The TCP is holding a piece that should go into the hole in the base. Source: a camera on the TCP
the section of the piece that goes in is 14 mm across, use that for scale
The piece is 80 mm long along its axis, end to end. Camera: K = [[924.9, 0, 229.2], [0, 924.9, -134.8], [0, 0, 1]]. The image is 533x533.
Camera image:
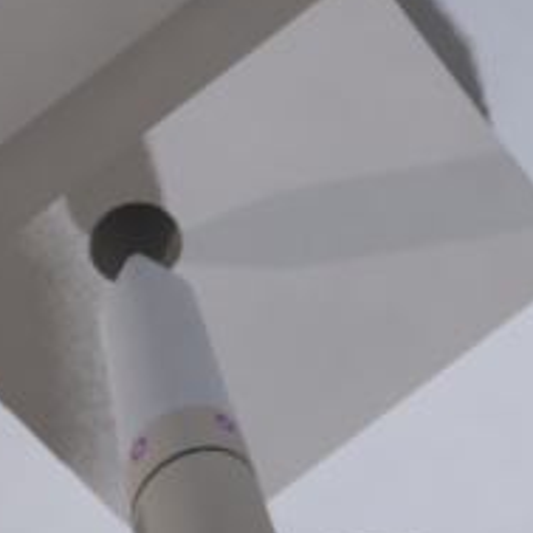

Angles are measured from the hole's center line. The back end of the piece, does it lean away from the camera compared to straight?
No
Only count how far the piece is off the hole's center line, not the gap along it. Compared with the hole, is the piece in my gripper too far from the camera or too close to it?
It's too far from the camera.
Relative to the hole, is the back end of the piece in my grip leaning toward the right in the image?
Yes
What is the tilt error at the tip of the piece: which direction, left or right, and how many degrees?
Left, 6.9°
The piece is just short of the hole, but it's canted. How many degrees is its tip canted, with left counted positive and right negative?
+6.9°
